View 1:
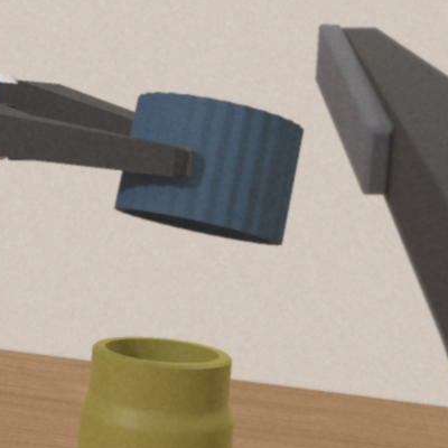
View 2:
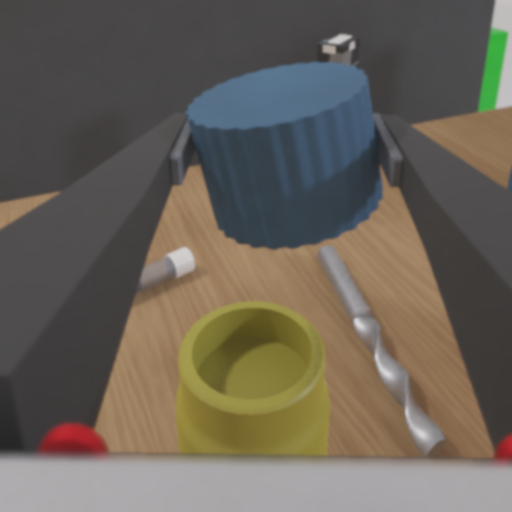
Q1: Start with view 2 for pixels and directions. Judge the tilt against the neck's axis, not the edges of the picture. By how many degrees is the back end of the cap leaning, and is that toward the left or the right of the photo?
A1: 11.5°, toward the left.

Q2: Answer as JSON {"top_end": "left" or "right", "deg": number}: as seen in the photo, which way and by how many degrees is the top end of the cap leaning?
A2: {"top_end": "left", "deg": 11.5}

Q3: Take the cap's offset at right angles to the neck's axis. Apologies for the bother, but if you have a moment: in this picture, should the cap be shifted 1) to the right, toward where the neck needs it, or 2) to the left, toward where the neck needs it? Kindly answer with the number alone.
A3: 2

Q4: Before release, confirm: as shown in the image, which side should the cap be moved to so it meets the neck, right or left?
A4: Left

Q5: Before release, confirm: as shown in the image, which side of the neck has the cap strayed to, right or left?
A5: Right

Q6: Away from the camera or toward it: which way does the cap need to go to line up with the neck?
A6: toward
